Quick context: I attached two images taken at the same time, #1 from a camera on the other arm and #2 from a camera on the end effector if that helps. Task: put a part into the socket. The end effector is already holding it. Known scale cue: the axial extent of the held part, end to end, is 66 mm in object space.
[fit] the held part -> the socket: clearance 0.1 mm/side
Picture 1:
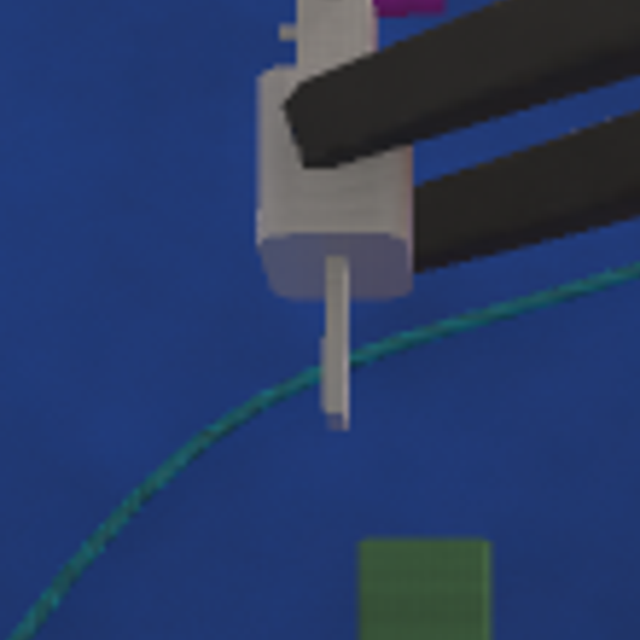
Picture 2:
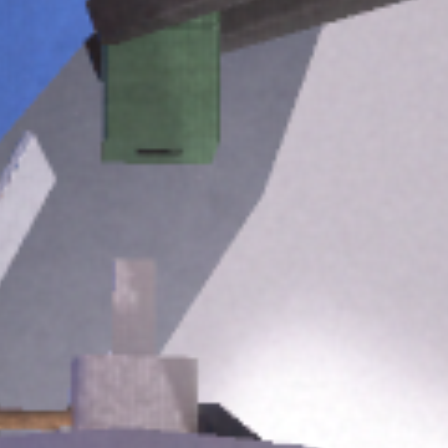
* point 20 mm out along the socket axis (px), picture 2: (157, 305)
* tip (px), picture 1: (336, 420)

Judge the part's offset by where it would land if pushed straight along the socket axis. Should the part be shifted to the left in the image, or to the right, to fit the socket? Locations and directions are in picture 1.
It should be shifted to the right.

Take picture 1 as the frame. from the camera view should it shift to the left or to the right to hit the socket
to the right
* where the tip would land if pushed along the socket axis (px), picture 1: (335, 566)
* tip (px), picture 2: (133, 260)
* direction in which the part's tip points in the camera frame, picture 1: [0.00, 0.98, -0.18]
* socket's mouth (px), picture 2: (158, 152)
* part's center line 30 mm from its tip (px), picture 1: (338, 90)
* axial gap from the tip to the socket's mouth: 12.7 mm
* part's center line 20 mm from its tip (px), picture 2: (132, 410)
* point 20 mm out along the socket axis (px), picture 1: (423, 328)

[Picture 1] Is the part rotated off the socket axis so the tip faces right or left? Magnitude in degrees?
0.0 deg

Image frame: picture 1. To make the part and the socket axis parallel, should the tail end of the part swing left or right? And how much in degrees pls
0.0 deg
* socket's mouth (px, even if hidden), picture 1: (423, 559)

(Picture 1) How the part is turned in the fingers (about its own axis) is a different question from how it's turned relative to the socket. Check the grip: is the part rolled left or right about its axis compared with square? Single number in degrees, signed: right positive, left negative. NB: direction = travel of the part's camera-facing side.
-3.9

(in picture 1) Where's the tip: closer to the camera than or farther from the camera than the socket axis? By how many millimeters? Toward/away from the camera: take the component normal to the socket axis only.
farther, 2.8 mm
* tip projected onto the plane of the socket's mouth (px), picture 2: (134, 167)

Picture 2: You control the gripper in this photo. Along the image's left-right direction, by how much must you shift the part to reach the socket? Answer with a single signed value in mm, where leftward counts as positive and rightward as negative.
-3.1 mm

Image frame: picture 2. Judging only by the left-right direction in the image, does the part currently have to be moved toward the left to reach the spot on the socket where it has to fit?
No
